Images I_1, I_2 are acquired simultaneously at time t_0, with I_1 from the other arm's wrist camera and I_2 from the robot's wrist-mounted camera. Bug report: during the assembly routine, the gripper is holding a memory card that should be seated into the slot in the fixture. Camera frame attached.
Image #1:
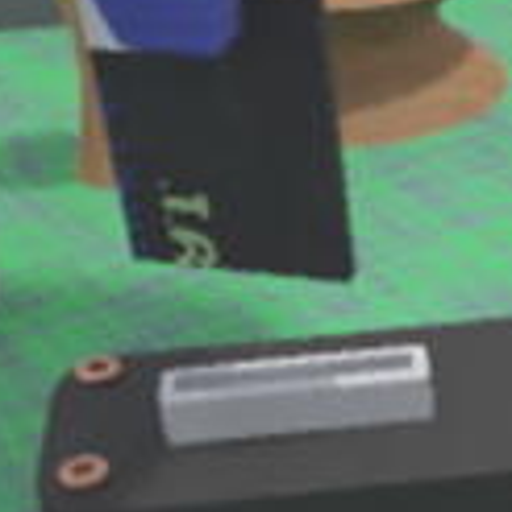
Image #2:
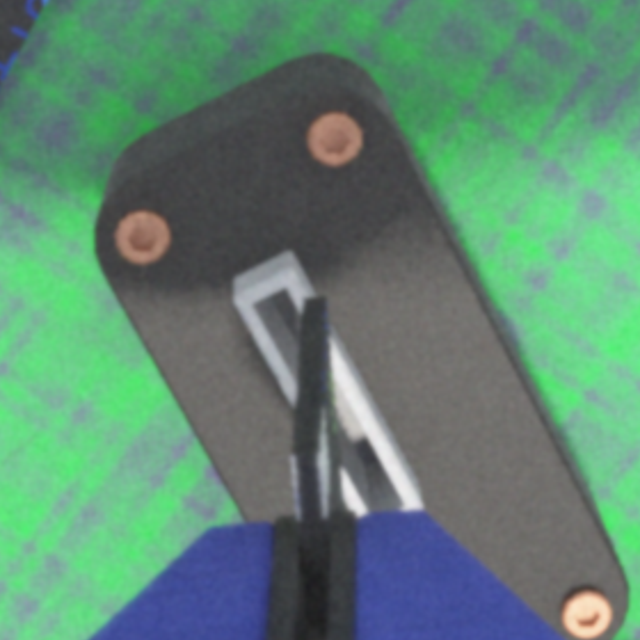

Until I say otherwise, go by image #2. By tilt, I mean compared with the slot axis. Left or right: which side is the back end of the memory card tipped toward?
Left
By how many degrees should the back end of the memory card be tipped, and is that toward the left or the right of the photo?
3°, toward the right.
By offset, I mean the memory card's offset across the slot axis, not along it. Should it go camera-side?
No.
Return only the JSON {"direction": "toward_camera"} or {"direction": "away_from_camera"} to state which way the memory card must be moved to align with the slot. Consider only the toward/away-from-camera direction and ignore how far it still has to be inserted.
{"direction": "away_from_camera"}
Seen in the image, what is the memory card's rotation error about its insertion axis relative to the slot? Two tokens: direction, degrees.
clockwise 22
